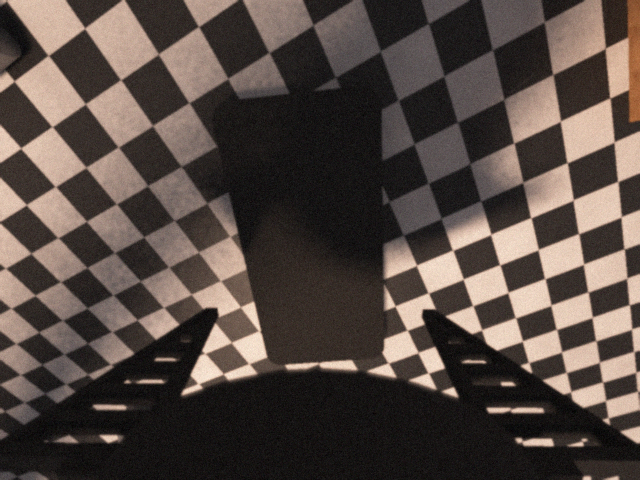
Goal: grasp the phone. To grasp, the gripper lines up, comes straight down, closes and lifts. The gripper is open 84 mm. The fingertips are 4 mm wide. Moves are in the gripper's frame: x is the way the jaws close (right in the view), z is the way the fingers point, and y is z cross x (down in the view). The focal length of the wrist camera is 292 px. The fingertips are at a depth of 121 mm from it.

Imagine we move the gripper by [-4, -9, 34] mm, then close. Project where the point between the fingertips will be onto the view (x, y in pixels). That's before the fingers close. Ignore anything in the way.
[312, 254]

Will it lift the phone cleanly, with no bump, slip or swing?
Yes

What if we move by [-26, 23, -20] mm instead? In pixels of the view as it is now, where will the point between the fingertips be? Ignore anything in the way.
[252, 393]

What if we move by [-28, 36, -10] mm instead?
[255, 394]

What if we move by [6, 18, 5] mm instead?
[333, 337]

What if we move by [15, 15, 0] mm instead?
[354, 340]

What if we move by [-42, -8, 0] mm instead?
[217, 295]

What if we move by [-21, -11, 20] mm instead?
[275, 265]
